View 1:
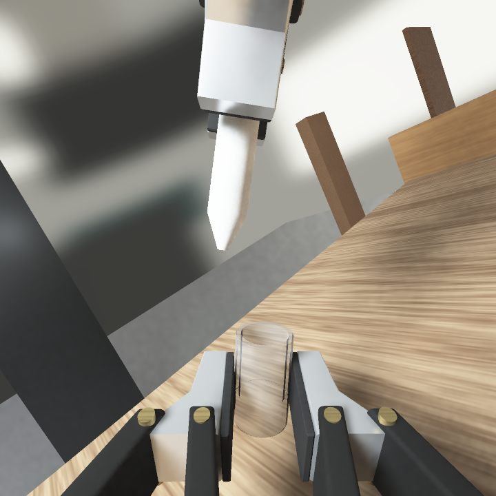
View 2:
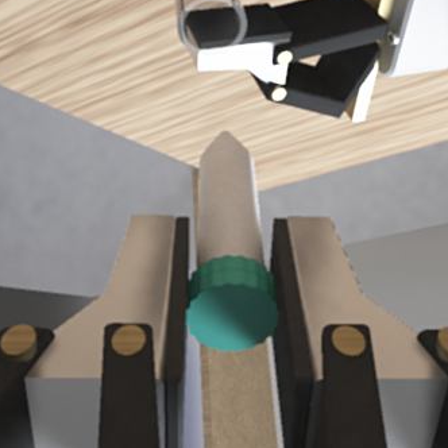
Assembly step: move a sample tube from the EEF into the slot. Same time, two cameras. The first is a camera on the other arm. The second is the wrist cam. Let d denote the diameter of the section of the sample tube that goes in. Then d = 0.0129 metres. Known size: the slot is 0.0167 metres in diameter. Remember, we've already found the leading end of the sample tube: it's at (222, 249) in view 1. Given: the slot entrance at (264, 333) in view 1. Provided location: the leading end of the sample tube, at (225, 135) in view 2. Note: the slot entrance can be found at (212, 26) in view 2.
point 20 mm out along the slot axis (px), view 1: (267, 278)
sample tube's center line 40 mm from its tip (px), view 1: (238, 125)
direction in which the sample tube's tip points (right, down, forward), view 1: [-0.13, 0.99, 0.08]
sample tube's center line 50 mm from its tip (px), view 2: (231, 300)
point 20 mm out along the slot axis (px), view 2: (219, 64)
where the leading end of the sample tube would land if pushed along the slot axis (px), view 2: (213, 71)
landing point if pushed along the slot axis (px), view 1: (220, 333)
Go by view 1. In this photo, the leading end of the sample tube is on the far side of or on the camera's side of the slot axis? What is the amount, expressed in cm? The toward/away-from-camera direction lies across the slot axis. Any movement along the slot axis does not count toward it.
camera's side, 0.14 cm
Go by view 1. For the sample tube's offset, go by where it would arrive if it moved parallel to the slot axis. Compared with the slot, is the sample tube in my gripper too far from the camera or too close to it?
It's too close to the camera.
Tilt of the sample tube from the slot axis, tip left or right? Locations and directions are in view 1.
left
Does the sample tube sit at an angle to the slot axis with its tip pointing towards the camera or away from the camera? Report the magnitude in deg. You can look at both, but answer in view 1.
towards, 6°
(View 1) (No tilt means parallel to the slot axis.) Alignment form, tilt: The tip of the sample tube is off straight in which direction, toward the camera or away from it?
The tip is off straight by 6° toward the camera.
